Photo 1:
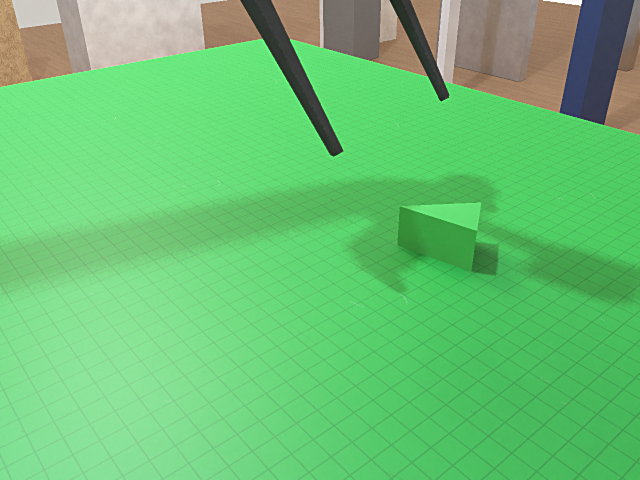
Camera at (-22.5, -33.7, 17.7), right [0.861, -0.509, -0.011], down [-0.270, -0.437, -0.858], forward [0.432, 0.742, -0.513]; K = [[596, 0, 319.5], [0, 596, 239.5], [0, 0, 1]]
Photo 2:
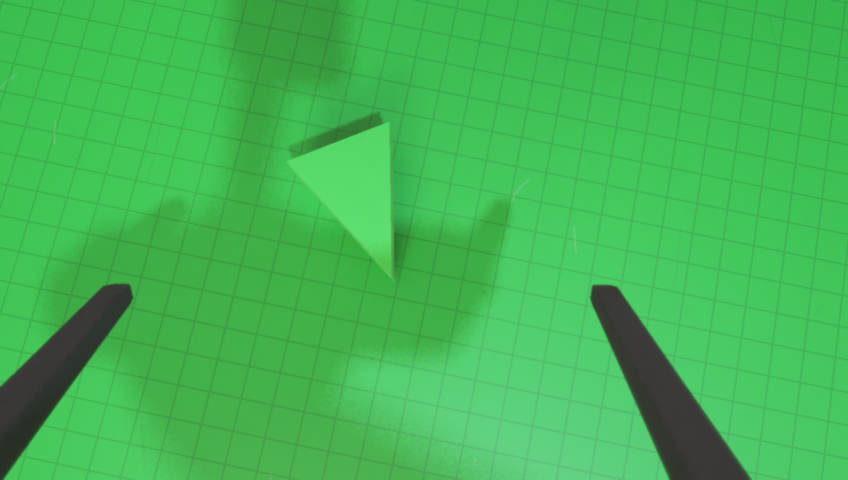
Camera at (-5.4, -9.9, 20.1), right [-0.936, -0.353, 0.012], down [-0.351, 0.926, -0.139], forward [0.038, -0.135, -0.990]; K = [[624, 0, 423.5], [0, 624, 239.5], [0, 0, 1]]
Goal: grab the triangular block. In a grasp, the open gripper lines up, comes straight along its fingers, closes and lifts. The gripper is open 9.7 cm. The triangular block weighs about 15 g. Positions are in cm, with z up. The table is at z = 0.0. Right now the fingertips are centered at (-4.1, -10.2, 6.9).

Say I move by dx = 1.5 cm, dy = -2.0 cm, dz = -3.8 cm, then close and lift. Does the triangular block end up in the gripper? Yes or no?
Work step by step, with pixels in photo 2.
Open fingertips: (175, 213) and (525, 214)
Their height above the table: 3.1 cm
Way in: clear.
Between the pads: nothing. They close 0.5 cm short of it.
Answer: No
